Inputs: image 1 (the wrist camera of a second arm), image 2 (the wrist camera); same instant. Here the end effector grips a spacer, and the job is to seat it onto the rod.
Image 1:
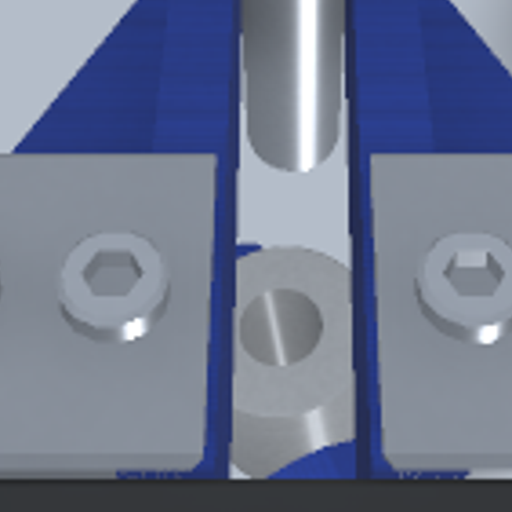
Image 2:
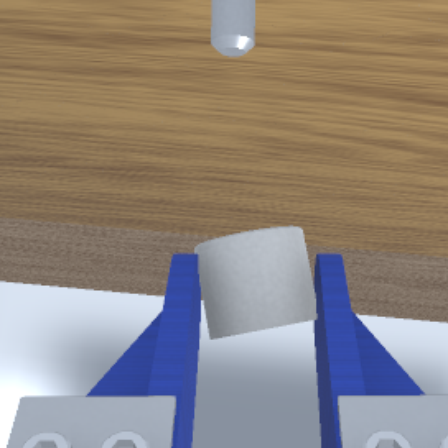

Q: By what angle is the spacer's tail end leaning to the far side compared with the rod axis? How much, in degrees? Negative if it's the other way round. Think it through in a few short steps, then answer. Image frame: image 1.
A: Leading end at (280, 326)
10 mm back along its center line: (292, 382)
If it were straight, that would be at (281, 365)
The difference has a component of 17.3 px to the near side
At about 10.87 px/mm, that's 17.3 / 10.87 = 1.6 mm
Its tail end leans asin(1.6 / 10) = 9° that way, so its leading end points to the far side
So: -9
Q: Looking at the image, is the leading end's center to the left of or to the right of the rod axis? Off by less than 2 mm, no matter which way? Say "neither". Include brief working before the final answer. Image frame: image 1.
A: Leading end at (280, 326), rod at (293, 136)
Gap along the axis ≈ 30.0 mm
Pushed straight on, it lands at (278, 180)
Its miss has a component of 15.3 px left
Scale that way ≈ 13.4 px/mm
Offset = 15.3 / 13.4 = 1.1 mm
So: neither
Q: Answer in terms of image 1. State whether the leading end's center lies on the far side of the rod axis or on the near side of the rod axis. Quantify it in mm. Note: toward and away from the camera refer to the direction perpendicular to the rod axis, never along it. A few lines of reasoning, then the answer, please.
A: Image 1: leading end at (280, 326), rod at (293, 136)
Image 2: leading end at (248, 237), rod at (232, 52)
Let g be the gap along the axis, d the offset away from image 1's camera, and s the offset to the right in image 1
s ≈ -1.1 mm
In image 1 it looks 16.3 mm out along the axis: 0.44 g - 0.9 d - 0.01 s = 16.3
In image 2 it looks 27.1 mm out along the axis: 0.93 g + 0.17 d + 0.31 s = 27.1
Solving: g = 30.1 mm, d = -3.4 mm
So: 3.4 mm to the near side
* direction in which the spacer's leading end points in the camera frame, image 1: [-0.10, -0.71, -0.69]
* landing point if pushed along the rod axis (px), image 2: (249, 46)
